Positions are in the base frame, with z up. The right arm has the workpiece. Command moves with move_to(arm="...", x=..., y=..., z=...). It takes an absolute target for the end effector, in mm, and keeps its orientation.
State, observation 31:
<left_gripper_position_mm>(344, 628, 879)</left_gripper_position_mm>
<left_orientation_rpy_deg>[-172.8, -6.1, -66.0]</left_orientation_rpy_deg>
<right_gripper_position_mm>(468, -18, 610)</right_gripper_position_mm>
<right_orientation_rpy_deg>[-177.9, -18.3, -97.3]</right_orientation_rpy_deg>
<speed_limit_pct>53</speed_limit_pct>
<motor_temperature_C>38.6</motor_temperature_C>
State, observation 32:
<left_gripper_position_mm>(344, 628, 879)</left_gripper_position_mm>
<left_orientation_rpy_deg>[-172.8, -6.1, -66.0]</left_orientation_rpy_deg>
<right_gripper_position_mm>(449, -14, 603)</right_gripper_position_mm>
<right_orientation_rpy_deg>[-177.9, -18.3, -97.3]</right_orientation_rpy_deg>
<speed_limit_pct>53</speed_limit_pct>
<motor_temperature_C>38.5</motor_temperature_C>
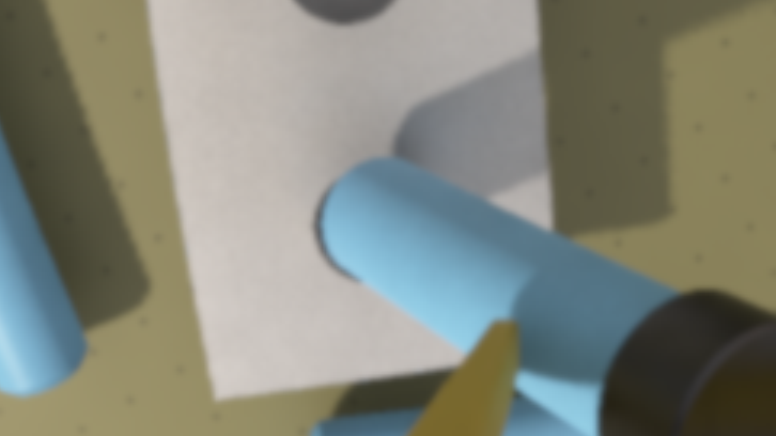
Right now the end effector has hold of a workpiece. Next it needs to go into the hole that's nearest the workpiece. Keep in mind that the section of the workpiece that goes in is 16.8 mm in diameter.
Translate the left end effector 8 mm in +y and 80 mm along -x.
move_to(arm="left", x=264, y=636, z=879)

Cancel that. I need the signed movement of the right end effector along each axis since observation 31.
(-19, 4, -7)
